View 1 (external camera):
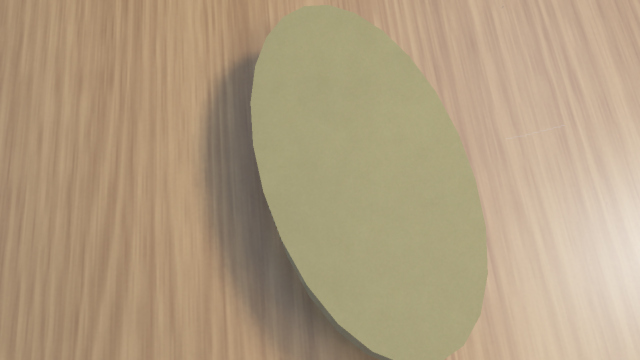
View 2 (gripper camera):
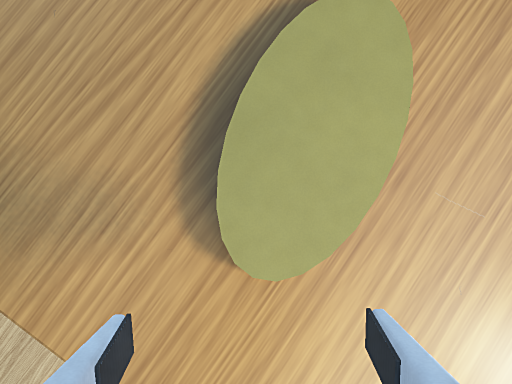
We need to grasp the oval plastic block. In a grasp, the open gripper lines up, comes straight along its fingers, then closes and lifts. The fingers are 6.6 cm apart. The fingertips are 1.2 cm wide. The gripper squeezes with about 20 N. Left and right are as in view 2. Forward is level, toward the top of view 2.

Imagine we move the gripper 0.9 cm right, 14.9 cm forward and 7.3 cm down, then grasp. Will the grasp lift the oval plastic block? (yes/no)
no

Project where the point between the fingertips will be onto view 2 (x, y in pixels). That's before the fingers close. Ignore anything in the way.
(269, 0)

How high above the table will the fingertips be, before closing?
5.6 cm

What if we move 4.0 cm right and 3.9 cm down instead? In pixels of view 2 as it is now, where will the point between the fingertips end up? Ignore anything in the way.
(359, 313)

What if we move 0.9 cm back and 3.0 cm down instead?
(250, 344)

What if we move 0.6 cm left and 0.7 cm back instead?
(227, 356)

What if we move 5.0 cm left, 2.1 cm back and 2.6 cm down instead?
(101, 383)
